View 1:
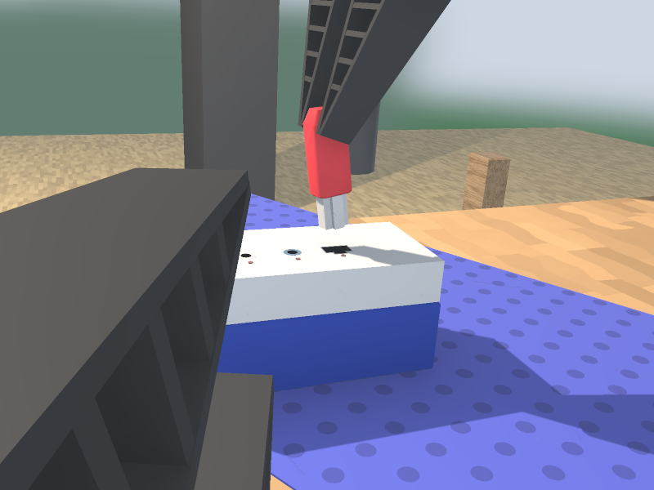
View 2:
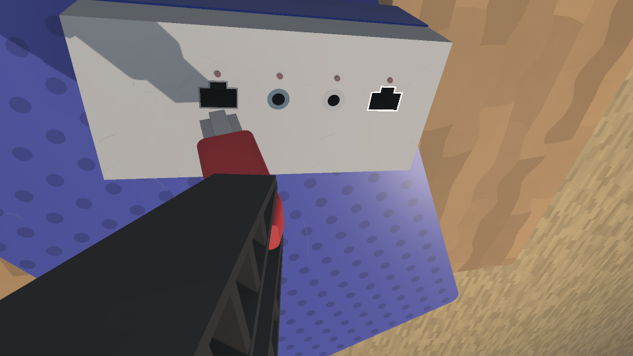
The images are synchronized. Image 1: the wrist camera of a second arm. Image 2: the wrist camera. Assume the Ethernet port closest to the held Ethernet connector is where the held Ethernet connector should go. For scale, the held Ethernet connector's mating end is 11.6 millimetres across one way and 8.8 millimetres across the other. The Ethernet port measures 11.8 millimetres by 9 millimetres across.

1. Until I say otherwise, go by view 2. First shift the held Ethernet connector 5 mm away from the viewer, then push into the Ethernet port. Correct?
No. That move goes the wrong way. Swing the held Ethernet connector's back end 7.8 degrees to the left, pivoting on its tip. Twist it 8.8 degrees clockwise, as seen from its back end. Shift the held Ethernet connector 5 mm toward the viewer. Then guide it straight in.
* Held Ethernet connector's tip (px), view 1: (333, 225)
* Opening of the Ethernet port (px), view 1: (336, 249)
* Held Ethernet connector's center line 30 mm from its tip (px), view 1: (328, 159)
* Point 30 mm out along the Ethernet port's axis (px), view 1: (340, 182)
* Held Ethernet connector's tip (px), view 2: (219, 125)
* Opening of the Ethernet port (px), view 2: (218, 98)
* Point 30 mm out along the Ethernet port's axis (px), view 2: (220, 145)
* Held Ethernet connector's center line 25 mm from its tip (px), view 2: (234, 171)
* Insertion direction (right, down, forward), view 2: [-0.23, -0.60, 0.77]
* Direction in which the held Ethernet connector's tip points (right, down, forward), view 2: [-0.35, -0.61, 0.71]
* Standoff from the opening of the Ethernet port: 9 mm
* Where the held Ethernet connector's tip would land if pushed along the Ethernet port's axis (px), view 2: (219, 112)
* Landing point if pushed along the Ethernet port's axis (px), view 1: (332, 245)
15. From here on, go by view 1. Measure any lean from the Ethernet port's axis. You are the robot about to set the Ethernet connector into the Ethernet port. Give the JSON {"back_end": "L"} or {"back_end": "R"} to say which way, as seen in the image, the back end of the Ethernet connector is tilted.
{"back_end": "L"}
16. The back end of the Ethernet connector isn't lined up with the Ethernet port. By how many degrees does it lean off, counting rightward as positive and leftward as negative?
-7.9°
